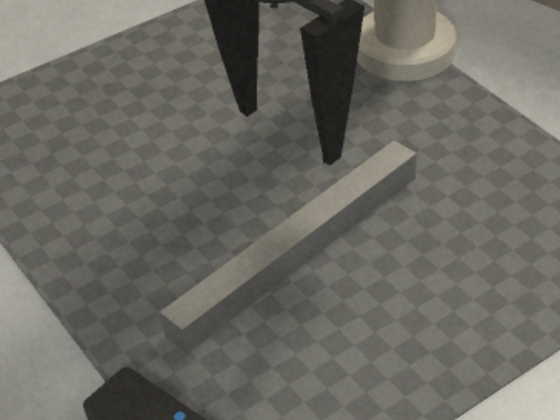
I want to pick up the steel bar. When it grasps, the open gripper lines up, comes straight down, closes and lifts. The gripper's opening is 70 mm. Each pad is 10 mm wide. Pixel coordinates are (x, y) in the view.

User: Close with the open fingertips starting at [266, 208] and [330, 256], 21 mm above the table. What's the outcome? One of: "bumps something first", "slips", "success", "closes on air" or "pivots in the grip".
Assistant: success
